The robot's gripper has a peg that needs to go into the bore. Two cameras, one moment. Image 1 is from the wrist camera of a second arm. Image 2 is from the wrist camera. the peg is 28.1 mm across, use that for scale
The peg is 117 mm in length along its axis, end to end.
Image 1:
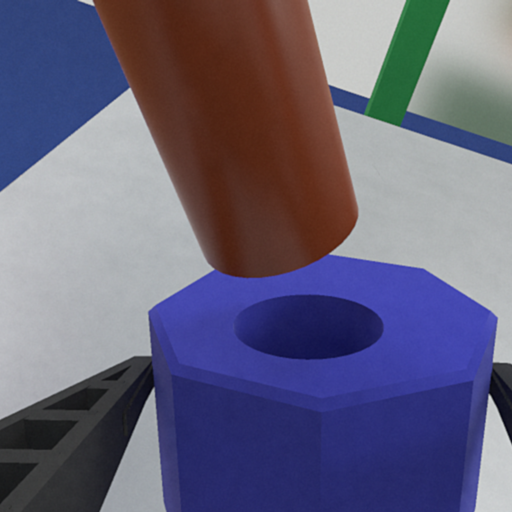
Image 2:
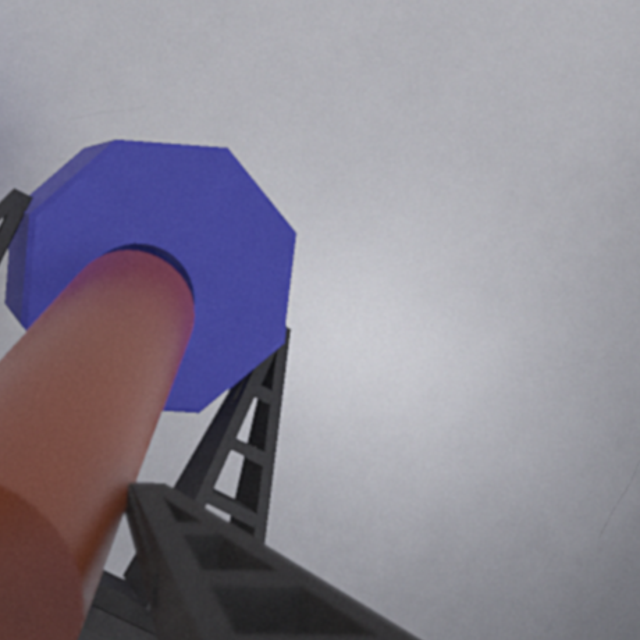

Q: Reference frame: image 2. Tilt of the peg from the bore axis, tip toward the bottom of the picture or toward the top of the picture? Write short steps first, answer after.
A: Tip at (129, 313)
50 mm back along its center line: (82, 389)
If it were straight, that would be at (190, 348)
The difference has a component of 43.8 px toward the bottom of the picture
At about 5.72 px/mm, that's 43.8 / 5.72 = 7.7 mm
Its rear end leans asin(7.7 / 50) = 9° that way, so its tip points toward the top of the picture
Final answer: up
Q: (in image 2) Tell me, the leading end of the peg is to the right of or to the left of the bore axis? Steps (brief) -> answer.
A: Tip at (129, 313), bore at (136, 302)
Gap along the axis ≈ 20.0 mm
Pushed straight in, it lands at (111, 303)
Its miss has a component of 24.4 px to the left
Scale that way ≈ 4.15 px/mm
Offset = 24.4 / 4.15 = 5.9 mm
Final answer: left
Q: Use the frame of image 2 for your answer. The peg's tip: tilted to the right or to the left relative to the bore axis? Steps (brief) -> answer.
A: Tip at (129, 313)
50 mm back along its center line: (82, 389)
If it were straight, that would be at (190, 348)
The difference has a component of 101.8 px to the left
At about 5.77 px/mm, that's 101.8 / 5.77 = 17.6 mm
Its rear end leans asin(17.6 / 50) = 21° that way, so its tip points to the right
Final answer: right
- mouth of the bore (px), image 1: (308, 323)
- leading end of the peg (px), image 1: (279, 225)
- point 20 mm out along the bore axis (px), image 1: (309, 221)
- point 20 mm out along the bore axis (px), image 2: (155, 312)
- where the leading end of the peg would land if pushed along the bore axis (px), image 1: (280, 329)
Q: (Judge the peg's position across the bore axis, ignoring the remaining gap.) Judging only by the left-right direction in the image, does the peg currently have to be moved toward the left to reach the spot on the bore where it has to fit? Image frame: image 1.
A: No
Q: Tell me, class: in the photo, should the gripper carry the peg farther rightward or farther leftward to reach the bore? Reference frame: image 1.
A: It should carry it farther rightward.
